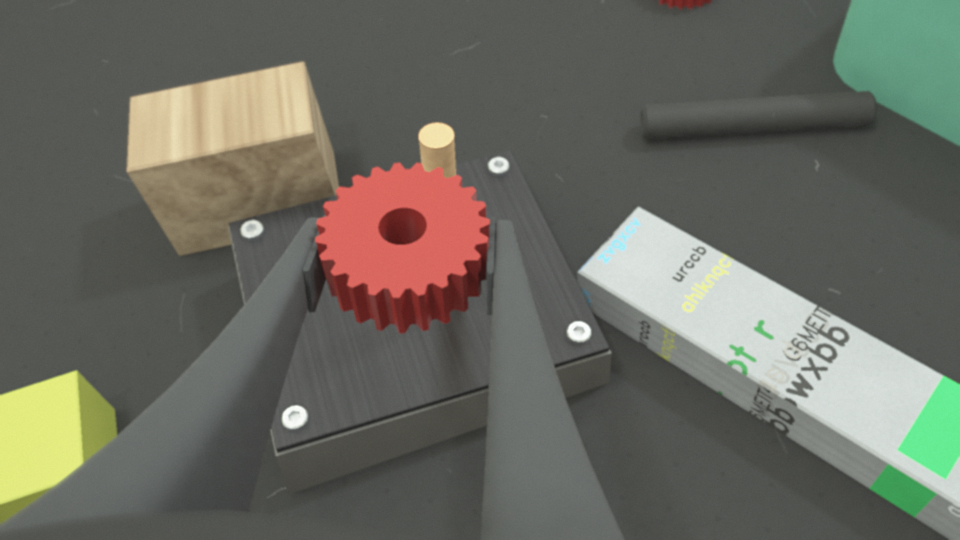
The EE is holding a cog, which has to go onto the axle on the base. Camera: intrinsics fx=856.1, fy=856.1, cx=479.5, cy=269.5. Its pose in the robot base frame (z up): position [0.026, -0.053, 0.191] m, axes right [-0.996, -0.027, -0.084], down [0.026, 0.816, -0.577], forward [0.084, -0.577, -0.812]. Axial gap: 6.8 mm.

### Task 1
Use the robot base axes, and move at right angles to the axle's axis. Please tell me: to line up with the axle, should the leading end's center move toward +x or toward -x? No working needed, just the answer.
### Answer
-x
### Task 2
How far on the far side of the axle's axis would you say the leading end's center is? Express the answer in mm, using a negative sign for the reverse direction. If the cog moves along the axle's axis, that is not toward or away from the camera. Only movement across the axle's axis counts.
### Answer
-35.2
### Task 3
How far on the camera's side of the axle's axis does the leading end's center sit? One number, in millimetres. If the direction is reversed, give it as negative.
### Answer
+35.2
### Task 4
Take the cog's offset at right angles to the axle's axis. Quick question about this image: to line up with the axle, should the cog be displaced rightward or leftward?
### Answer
It should be displaced rightward.
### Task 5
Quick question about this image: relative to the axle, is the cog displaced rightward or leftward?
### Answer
It's displaced leftward.
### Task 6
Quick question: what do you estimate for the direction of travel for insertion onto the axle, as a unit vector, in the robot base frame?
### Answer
[0.07, 0.02, -1.00]
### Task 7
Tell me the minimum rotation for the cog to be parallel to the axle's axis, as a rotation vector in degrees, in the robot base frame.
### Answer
[0, 0, 0]
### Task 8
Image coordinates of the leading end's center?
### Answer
(407, 263)
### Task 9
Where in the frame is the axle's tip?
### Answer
(436, 135)
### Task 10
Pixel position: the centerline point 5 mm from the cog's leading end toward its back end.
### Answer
(405, 244)
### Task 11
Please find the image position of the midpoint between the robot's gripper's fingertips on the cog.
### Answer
(410, 236)
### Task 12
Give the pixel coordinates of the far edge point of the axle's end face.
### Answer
(434, 123)
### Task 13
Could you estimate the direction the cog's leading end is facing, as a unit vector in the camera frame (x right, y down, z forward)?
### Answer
[0.02, 0.60, 0.80]
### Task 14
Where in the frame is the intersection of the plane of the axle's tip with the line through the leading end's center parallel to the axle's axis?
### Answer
(411, 288)
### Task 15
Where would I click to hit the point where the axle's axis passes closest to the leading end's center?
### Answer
(434, 108)
